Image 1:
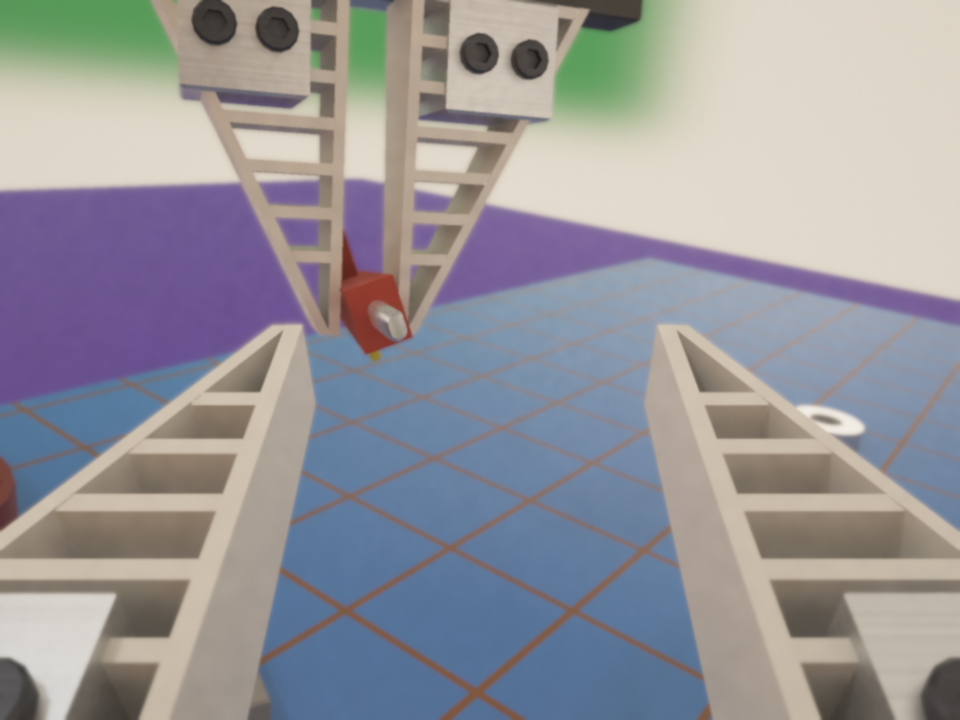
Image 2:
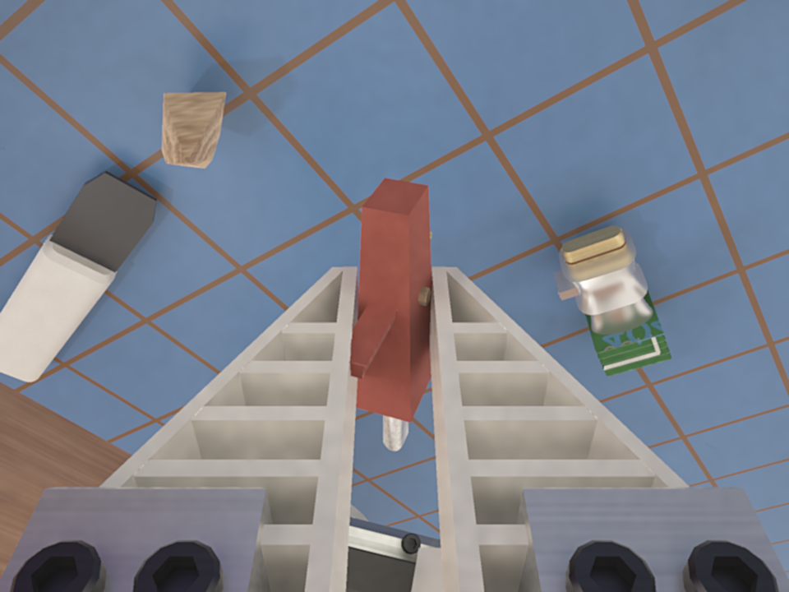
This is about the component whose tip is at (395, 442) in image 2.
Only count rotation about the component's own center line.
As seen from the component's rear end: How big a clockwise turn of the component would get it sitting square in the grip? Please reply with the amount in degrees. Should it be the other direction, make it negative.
-20
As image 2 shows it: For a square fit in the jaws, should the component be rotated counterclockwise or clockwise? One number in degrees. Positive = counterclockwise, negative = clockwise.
20
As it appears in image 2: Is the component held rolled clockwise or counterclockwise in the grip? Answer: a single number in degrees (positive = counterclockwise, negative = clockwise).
-20
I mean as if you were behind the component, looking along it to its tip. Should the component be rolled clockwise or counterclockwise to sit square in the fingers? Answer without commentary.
counterclockwise
